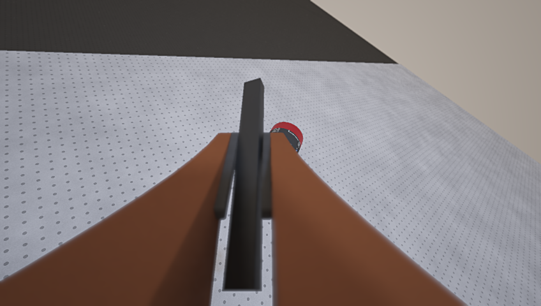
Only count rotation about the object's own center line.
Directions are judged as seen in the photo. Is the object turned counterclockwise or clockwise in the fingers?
Counterclockwise
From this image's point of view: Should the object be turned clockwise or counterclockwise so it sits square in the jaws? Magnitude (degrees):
19.1° clockwise
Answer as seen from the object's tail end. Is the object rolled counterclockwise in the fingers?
Yes
